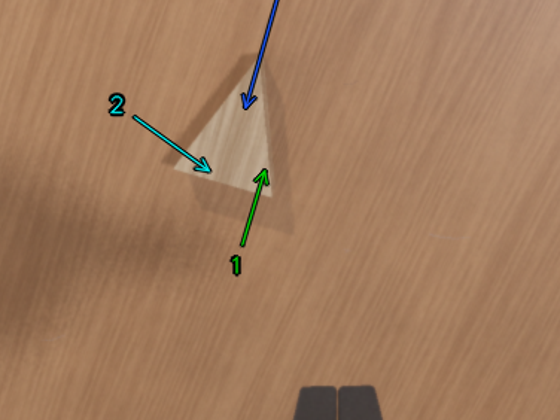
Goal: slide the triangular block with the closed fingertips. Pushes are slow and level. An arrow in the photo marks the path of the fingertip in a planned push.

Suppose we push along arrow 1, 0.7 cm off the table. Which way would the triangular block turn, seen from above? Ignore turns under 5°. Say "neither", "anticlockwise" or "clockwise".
anticlockwise
